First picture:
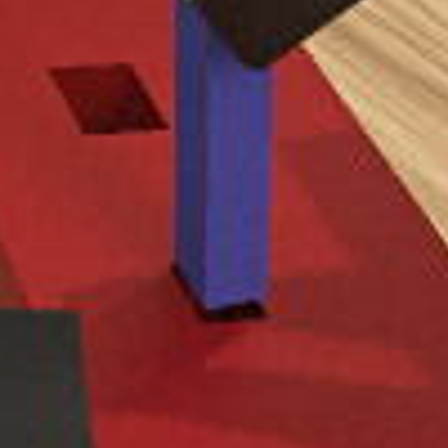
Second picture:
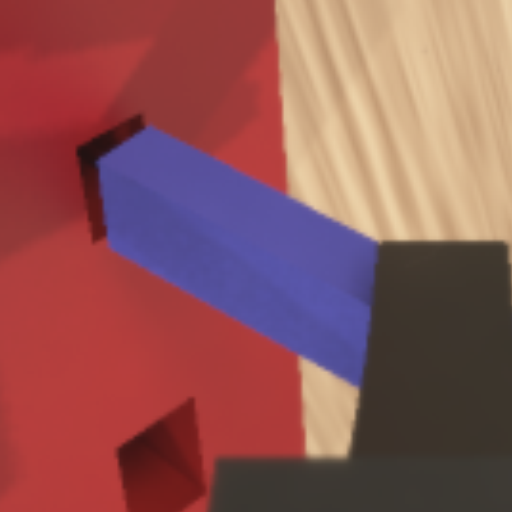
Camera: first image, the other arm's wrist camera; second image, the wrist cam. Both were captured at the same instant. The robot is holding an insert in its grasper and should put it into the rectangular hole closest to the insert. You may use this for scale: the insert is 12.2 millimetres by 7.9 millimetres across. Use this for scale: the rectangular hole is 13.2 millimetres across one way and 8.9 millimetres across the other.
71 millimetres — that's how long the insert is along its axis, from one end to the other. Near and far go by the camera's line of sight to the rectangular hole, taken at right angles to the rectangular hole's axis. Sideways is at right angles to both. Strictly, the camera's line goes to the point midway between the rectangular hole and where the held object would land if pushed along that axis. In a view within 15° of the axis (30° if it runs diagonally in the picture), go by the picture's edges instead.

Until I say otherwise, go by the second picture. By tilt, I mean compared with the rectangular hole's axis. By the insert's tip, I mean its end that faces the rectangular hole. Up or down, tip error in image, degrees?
Down 4.1°
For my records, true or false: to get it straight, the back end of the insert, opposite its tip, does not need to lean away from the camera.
True
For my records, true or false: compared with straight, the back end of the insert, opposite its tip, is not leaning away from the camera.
False
